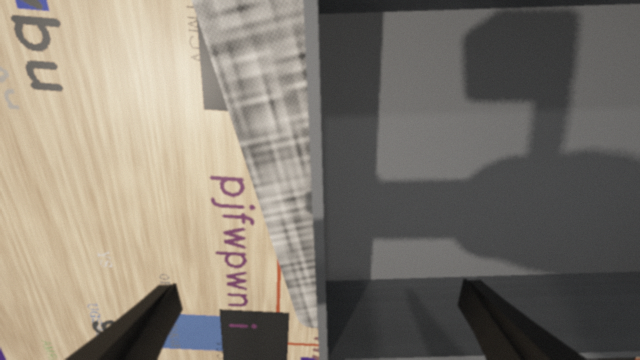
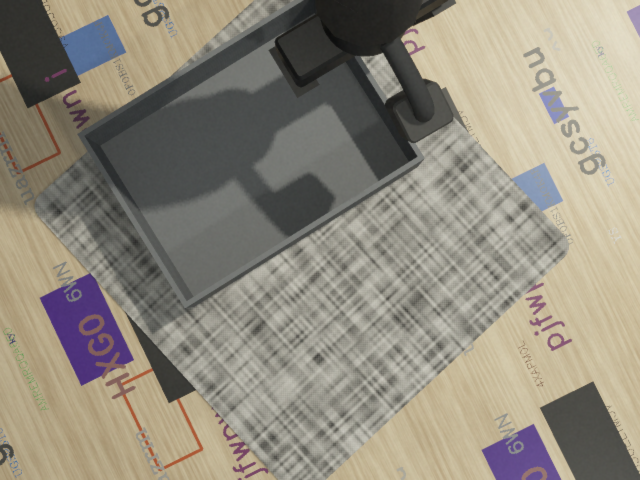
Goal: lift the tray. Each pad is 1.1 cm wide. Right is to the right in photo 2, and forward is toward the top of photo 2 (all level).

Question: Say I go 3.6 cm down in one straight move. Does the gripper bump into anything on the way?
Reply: No.
